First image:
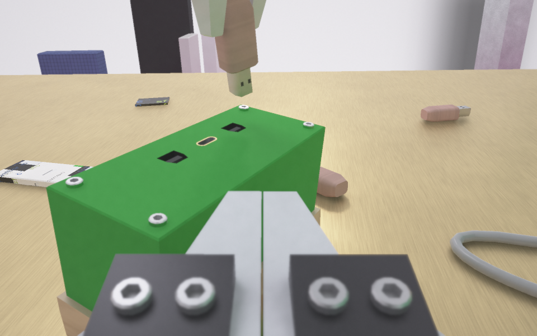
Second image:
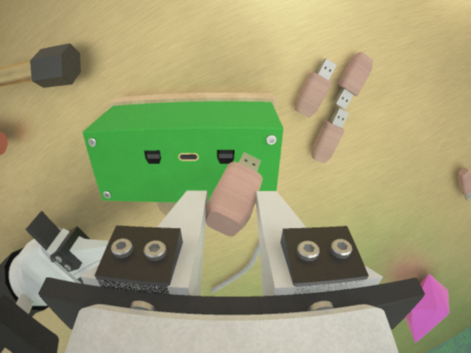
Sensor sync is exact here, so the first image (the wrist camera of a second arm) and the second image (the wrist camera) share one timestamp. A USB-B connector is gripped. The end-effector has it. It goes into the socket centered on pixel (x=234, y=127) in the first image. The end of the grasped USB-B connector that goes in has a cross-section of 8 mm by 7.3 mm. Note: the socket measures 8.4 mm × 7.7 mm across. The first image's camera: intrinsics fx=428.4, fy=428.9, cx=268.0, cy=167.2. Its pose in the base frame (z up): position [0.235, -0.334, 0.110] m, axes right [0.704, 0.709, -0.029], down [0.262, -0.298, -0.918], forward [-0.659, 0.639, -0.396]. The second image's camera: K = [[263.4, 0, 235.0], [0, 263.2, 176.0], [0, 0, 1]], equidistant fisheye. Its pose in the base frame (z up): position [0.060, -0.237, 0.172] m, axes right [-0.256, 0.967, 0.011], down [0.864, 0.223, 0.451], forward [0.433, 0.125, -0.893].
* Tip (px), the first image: (242,91)
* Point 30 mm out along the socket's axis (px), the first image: (236,52)
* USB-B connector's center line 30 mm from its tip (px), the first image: (233,20)
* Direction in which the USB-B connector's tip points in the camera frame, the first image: [0.07, 0.77, 0.63]
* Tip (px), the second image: (249,162)
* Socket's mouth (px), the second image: (225,156)
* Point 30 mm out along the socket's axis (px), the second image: (224,195)
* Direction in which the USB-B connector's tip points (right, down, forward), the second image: [0.25, -0.53, 0.81]
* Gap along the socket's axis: 12 mm
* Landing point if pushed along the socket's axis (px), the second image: (247,149)
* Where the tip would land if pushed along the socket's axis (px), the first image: (241,118)

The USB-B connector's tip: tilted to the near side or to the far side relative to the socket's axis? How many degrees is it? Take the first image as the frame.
Far side, 13°

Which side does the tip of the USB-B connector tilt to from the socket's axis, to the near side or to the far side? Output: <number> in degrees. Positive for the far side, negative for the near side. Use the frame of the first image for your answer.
13

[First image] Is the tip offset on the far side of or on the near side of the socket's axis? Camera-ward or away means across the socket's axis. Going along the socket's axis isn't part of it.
Far side

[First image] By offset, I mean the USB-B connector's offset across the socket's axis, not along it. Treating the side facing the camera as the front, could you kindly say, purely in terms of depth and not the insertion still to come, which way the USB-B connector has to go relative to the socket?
Toward the front

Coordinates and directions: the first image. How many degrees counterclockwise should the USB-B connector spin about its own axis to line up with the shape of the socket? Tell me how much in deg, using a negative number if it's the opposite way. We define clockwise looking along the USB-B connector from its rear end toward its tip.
22

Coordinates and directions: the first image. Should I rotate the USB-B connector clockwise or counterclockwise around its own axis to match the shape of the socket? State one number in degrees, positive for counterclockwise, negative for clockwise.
22

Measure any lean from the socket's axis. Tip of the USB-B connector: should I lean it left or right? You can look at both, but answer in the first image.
Left.

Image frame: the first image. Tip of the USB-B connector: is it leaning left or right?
Right.

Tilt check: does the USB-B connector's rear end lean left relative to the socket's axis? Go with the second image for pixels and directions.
Yes

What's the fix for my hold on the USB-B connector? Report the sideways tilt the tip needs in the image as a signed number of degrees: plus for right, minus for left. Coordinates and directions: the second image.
-15°
